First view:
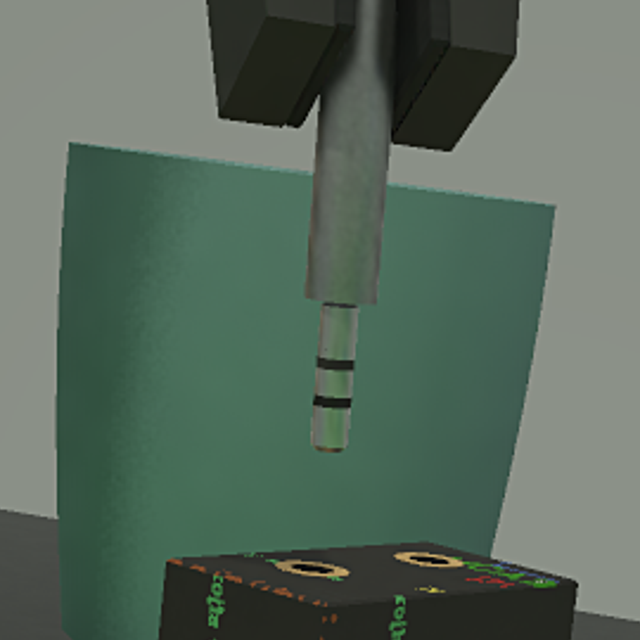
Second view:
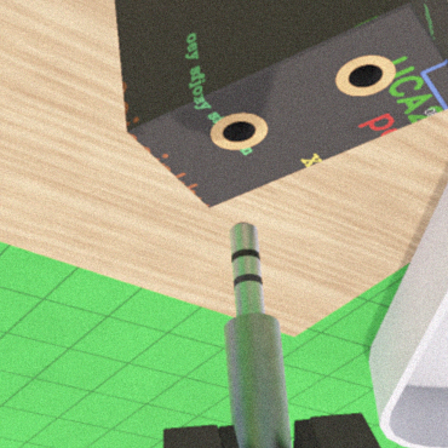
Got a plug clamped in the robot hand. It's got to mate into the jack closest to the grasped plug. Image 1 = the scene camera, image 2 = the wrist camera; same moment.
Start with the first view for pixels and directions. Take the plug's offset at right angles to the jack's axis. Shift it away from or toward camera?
Away
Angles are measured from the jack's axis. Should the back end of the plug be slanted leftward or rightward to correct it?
It should be slanted rightward.
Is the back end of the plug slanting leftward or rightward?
It slants leftward.
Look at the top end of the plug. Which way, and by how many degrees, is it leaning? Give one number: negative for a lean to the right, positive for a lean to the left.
+1.8°
